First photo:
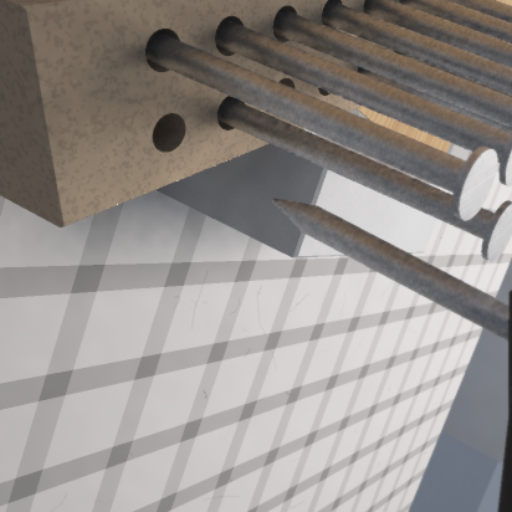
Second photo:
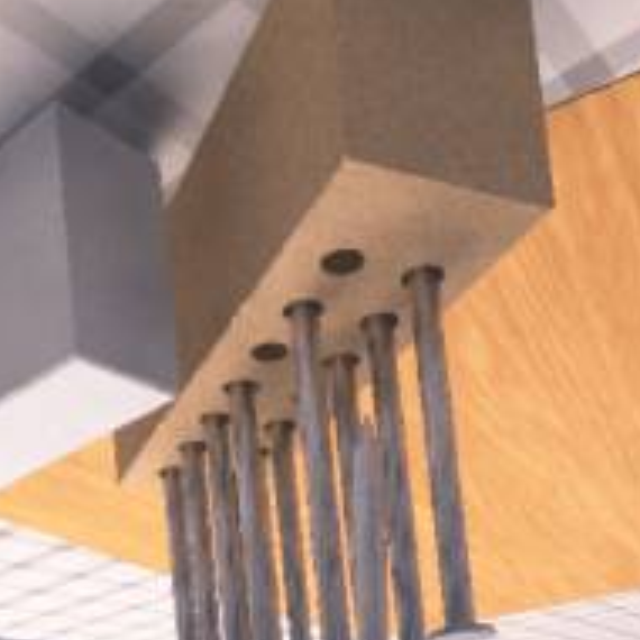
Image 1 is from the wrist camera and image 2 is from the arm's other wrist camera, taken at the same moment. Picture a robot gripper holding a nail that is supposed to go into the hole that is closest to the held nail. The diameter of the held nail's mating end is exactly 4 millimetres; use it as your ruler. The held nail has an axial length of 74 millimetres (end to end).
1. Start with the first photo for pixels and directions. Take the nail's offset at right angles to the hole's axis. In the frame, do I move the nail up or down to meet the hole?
up

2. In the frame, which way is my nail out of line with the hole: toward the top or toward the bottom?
bottom

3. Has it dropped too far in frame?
Yes

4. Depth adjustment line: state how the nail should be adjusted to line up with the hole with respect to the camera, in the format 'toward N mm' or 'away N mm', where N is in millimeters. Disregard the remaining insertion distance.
away 2.0 mm

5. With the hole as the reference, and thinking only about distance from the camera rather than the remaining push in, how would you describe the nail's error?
Closer to the camera than the target

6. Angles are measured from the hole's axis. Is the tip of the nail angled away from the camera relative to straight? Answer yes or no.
no

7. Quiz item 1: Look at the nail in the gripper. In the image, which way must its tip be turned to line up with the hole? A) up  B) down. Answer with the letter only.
B
